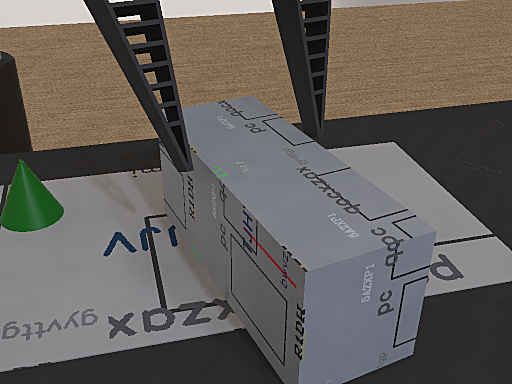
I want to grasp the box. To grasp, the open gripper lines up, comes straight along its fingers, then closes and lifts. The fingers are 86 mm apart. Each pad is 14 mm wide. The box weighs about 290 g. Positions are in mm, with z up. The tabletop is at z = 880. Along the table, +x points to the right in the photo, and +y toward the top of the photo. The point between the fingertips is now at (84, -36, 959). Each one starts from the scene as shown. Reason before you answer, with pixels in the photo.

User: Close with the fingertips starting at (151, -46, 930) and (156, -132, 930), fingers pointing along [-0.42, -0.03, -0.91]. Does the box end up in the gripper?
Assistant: Open fingertips: (361, 202) and (399, 293)
Their height above the table: 50 mm
Way in: a finger hits the box at (392, 282).
Answer: No.

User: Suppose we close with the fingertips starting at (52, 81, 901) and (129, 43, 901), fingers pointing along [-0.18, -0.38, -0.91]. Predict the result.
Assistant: Open fingertips: (214, 152) and (312, 175)
Their height above the table: 21 mm
Way in: clear.
Between the pads: nothing. They close 5 mm to the side of it.
Answer: The fingers miss it, and close on air.
